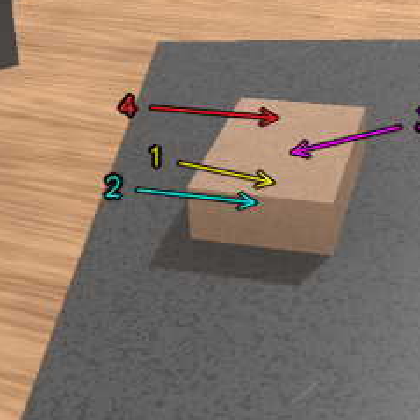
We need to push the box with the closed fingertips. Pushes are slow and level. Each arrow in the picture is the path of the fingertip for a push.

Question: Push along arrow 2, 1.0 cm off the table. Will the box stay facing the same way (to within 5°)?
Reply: No

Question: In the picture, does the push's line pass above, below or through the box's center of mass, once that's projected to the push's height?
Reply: Below it

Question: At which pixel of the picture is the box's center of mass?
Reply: [282, 169]

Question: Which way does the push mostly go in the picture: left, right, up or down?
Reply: right

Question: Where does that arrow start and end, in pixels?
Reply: From [137, 189] to [254, 202]
